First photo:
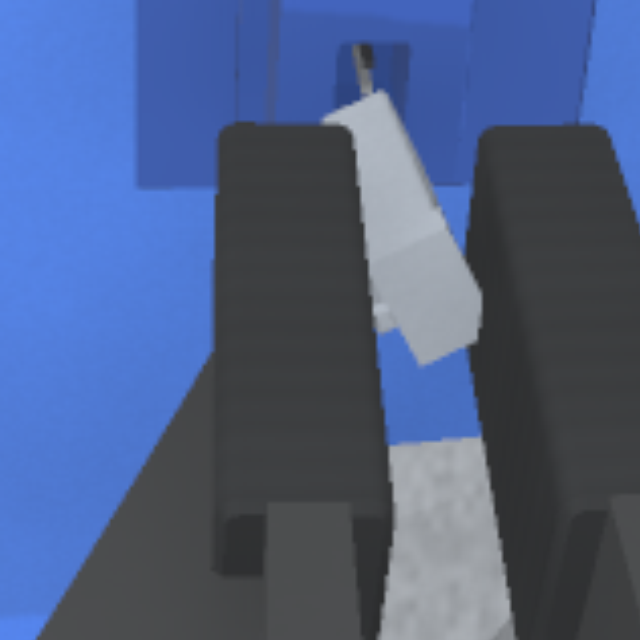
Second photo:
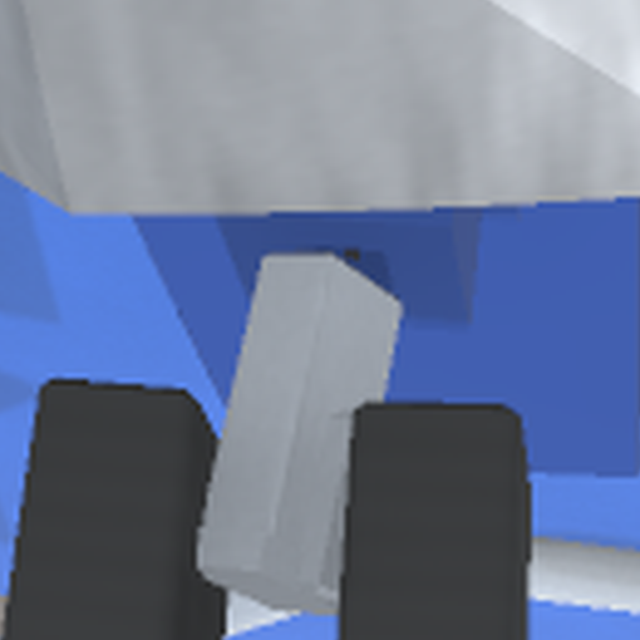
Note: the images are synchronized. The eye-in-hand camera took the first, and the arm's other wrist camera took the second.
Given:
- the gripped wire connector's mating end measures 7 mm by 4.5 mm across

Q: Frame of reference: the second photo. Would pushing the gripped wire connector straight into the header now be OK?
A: No. Swing the gripped wire connector's rear end 4° right and 3° towards the camera, pivoting on its leading end. Turn it 27° clockwise, as seen from its rear end. Shift the gripped wire connector 0.001 m right and 0.003 m away from the camera. Then slide it straight in.

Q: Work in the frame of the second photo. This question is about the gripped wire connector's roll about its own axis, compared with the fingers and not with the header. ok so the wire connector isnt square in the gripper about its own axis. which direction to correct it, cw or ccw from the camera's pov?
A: cw

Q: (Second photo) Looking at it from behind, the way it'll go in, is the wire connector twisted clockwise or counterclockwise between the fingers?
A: counterclockwise
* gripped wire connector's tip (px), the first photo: [372, 141]
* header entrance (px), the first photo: [371, 90]
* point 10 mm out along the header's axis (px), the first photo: [390, 176]
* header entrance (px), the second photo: [346, 274]
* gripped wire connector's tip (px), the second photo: [334, 277]
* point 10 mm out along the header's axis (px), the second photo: [324, 446]
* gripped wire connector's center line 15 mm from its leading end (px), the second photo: [276, 545]
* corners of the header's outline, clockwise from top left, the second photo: [293, 244], [384, 251], [397, 303], [311, 296]
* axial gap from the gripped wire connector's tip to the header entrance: 0.001 m
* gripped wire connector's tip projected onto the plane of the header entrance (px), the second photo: [337, 251]
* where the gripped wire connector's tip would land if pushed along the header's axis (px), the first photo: [369, 129]
